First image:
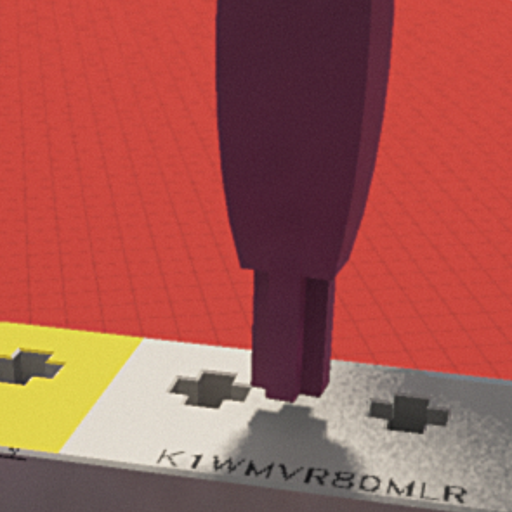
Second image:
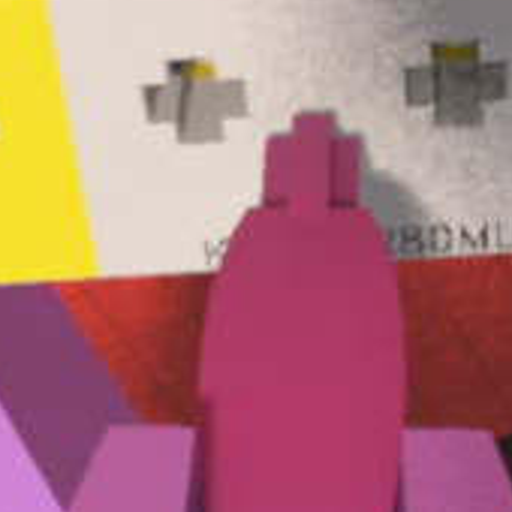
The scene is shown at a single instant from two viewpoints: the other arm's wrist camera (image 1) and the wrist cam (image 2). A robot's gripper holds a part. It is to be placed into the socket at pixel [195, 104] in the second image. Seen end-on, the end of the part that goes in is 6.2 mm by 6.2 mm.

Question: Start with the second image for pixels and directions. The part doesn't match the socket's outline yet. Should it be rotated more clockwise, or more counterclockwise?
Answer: It should be rotated more counterclockwise.
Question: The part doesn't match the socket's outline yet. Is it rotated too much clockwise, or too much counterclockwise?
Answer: It's rotated too much clockwise.
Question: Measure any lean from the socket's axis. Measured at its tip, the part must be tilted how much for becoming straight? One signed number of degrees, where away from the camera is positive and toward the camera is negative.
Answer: -2°
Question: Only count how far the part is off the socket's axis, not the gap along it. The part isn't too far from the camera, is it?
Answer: Yes, it is.
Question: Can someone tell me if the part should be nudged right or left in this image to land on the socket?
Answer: It should be nudged left.
